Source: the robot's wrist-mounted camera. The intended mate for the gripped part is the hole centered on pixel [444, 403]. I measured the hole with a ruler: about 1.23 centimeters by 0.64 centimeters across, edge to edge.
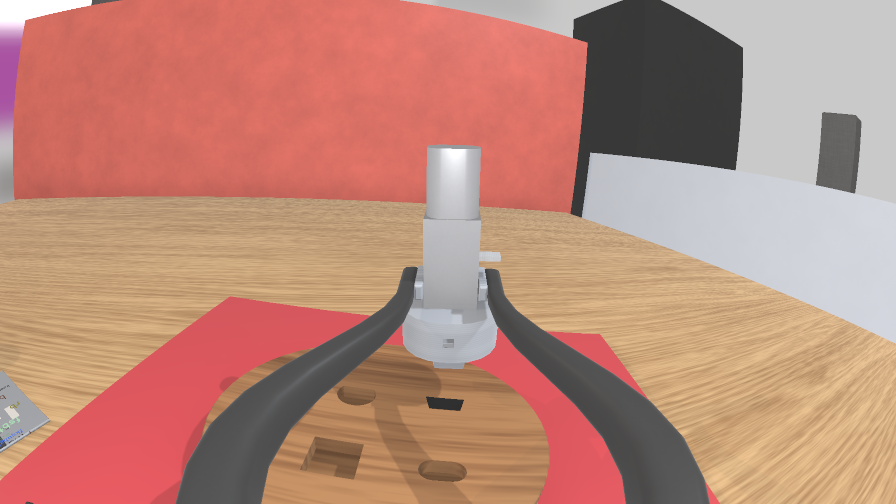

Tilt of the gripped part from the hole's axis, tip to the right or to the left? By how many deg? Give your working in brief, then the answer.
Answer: Tip at [448, 363]
50 mm back along its center line: [452, 212]
If it were straight, that would be at [465, 209]
The difference has a component of 12.4 px to the left
At about 3.58 px/mm, that's 12.4 / 3.58 = 3.5 mm
Its back end leans asin(3.5 / 50) = 4° that way, so its tip points to the right
Answer: 4° right
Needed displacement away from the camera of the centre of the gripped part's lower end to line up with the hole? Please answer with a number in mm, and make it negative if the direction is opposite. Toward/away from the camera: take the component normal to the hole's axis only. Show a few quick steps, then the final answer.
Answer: Tip at [448, 363], hole at [444, 403]
Gap along the axis ≈ 9.3 mm
Pushed straight in, it lands at [446, 386]
Its miss has a component of 17.0 px further from the camera
Scale that way ≈ 1.71 px/mm
Offset = 17.0 / 1.71 = 9.9 mm
Answer: -9.9
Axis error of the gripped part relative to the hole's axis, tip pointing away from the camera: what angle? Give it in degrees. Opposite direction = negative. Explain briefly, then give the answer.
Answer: If it were straight, the gripped part would be seen about 60° from end-on
It's seen about 53° from end-on
Its back end leans 60 - 53 = 7° nearer to the camera, so its tip points further from the camera
Answer: 7
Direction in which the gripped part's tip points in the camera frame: [-0.01, 0.94, 0.35]
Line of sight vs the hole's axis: 55°
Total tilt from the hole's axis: 8°
